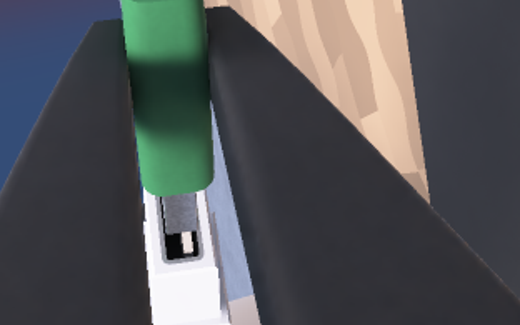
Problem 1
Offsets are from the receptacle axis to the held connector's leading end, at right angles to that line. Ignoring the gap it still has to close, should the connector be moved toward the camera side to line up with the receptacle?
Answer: No

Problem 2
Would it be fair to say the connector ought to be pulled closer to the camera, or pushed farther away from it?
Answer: pushed

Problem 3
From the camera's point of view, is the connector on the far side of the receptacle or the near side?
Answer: The near side
